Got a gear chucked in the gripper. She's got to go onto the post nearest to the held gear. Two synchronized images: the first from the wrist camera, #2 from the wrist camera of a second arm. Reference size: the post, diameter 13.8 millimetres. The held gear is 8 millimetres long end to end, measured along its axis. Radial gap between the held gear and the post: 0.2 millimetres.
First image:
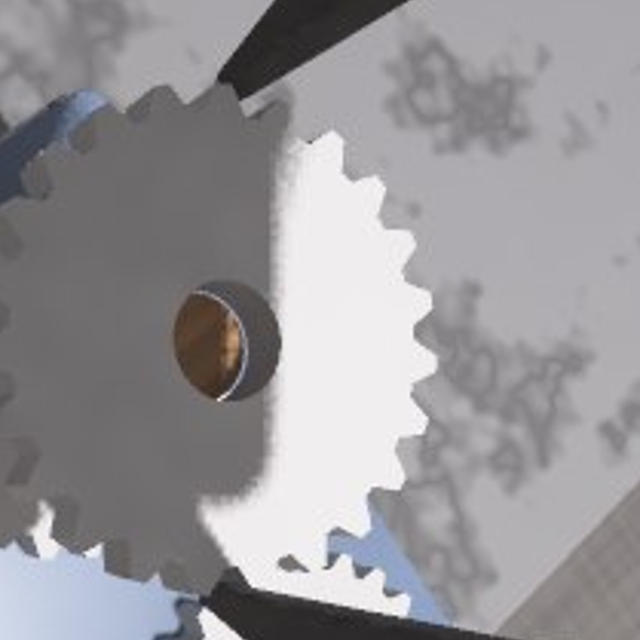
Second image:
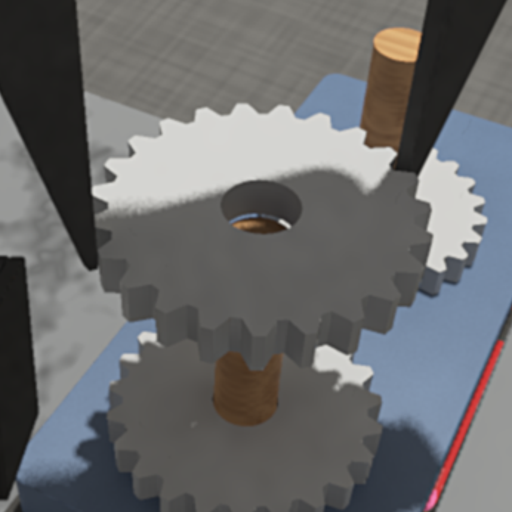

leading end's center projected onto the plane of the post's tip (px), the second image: x=258, y=242
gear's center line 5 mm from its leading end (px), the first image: x=215, y=344
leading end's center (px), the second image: x=258, y=240
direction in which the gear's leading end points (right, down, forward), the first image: [-0.39, -0.01, 0.92]
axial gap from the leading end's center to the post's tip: 0.4 mm
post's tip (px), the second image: x=258, y=242
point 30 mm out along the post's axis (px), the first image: x=330, y=318
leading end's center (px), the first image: x=196, y=348
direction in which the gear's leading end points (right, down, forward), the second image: [-0.03, 0.67, 0.74]
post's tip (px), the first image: x=195, y=348
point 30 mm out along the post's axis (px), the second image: x=269, y=104
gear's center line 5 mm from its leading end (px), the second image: x=260, y=220
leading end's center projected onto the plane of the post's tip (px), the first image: x=195, y=348
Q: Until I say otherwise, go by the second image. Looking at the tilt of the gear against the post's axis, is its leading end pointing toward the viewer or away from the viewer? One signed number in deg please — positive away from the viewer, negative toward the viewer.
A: 0
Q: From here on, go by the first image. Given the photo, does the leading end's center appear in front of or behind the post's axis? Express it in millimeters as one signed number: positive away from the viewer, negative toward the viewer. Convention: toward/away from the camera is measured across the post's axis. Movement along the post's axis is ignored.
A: 0.0
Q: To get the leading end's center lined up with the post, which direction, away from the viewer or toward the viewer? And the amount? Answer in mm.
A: 0.0 mm
